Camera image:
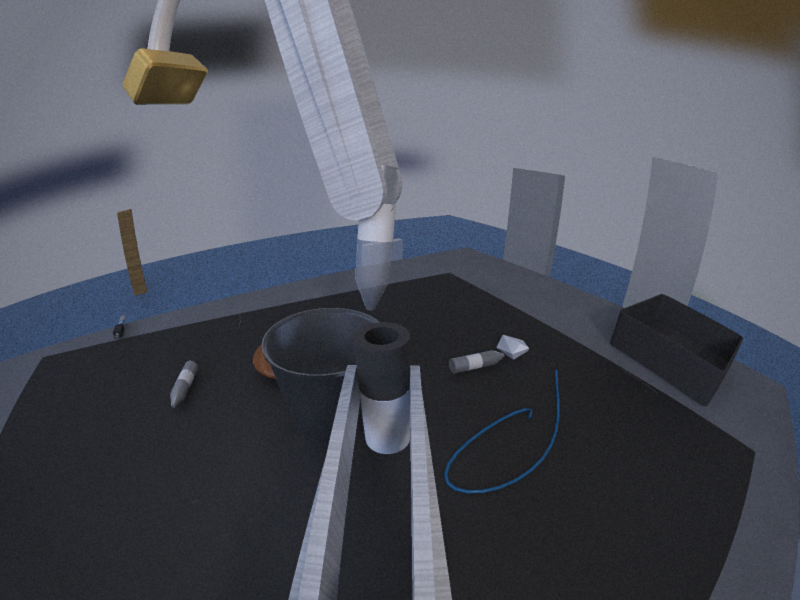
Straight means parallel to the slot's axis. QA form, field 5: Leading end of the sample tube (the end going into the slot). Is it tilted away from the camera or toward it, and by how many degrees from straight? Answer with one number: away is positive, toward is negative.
-8°

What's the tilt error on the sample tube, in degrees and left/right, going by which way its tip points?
7° left

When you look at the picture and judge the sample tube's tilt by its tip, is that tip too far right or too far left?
The tip is too far left.

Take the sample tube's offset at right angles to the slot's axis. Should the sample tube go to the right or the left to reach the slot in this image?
The right

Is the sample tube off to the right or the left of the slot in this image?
The left

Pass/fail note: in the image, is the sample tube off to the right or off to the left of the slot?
Off to the left
